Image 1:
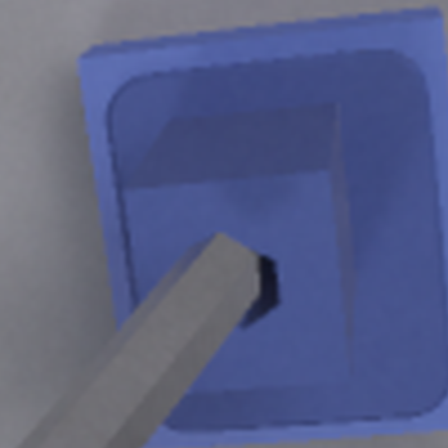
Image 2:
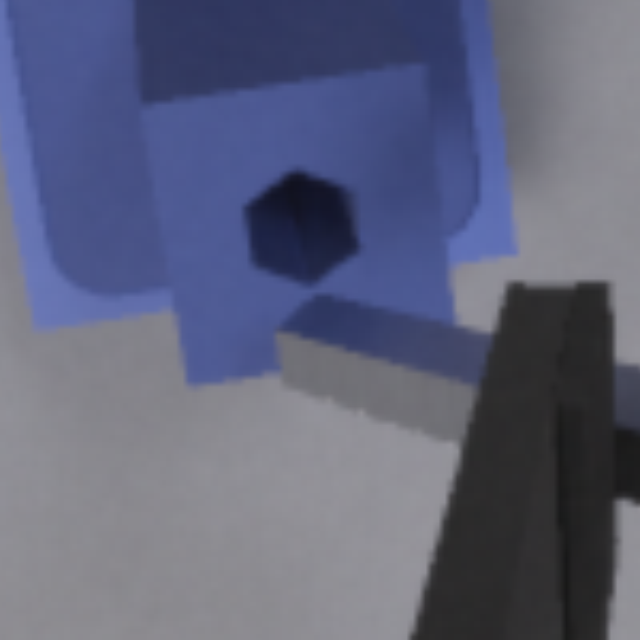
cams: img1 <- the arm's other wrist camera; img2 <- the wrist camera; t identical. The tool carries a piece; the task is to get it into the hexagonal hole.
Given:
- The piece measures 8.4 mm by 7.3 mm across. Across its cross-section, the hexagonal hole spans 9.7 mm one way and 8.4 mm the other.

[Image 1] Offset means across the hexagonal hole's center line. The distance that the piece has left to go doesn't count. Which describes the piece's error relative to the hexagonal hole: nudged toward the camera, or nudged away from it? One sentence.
It's nudged toward the camera.

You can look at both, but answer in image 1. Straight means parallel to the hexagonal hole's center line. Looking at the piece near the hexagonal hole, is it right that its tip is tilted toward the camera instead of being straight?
Yes

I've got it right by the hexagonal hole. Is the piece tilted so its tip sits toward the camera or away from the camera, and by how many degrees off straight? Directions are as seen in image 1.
Tip toward the camera, 18°

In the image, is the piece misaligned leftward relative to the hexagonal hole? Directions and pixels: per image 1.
Yes

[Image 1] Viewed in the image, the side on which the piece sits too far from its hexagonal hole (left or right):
Left

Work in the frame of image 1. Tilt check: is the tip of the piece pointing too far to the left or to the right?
right

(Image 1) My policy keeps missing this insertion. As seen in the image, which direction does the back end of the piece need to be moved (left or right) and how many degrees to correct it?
Right, 13 degrees
